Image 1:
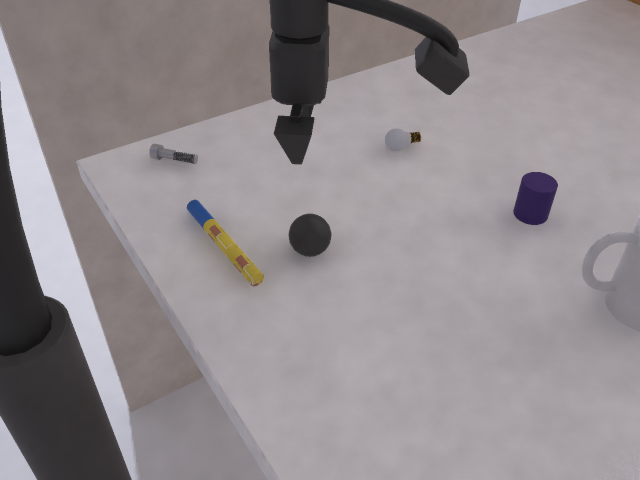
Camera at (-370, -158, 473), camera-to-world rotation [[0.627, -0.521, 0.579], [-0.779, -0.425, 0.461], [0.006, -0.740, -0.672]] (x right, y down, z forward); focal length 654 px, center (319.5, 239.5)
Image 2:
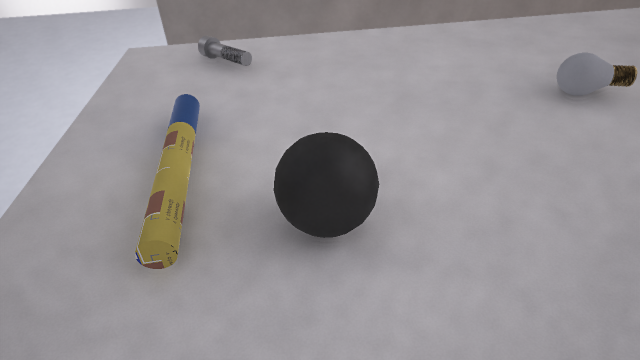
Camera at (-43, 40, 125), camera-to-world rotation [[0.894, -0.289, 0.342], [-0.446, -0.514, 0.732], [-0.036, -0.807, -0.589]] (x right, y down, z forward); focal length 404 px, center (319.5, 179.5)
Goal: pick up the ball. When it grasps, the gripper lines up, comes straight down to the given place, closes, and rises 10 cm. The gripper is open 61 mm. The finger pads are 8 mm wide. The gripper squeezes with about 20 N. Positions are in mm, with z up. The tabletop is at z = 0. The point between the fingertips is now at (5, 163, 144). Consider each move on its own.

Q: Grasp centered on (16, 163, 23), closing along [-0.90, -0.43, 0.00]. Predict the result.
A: It's held firmly, and lifts cleanly.

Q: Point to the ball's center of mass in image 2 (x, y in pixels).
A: (326, 184)

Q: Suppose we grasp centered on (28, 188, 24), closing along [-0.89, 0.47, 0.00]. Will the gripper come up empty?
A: Yes.

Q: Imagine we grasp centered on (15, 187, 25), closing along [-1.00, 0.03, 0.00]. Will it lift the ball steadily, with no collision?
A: No

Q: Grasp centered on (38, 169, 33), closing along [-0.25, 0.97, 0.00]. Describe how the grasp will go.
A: A finger catches its edge, and pushes it aside.

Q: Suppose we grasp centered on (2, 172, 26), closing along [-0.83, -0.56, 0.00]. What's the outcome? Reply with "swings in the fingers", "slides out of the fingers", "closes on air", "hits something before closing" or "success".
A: slides out of the fingers

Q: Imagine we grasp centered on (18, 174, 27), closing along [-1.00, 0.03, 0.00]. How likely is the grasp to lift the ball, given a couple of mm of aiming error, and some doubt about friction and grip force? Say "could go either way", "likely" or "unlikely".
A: could go either way
